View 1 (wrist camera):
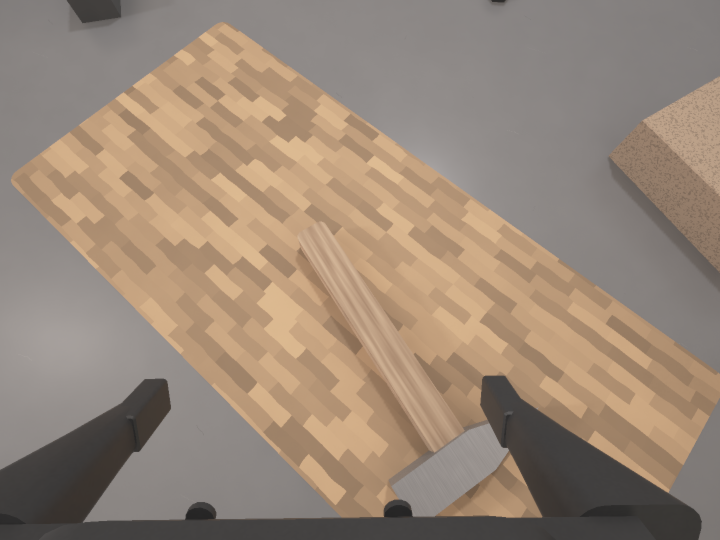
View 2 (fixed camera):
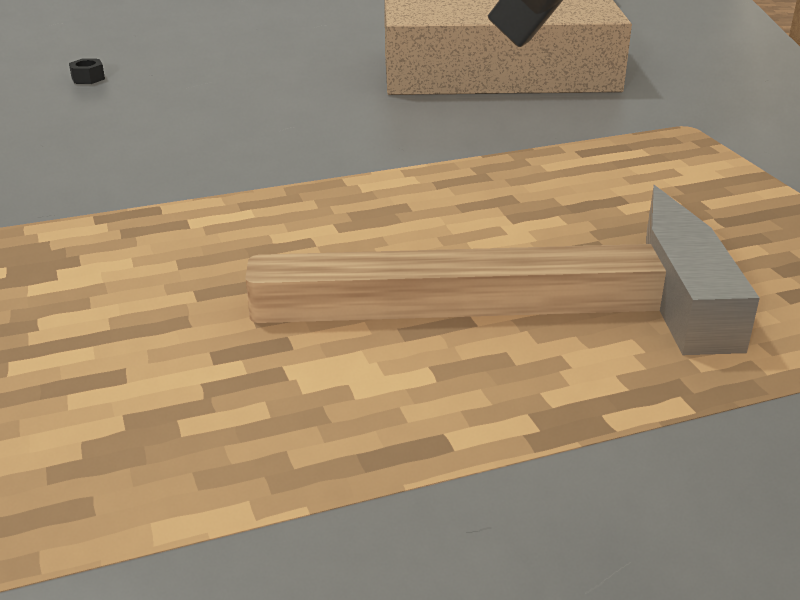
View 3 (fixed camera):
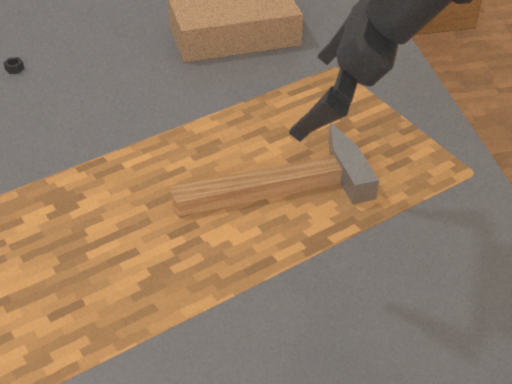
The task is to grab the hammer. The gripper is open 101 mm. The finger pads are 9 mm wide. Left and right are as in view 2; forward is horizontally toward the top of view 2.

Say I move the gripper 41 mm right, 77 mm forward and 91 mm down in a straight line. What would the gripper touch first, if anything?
Nothing
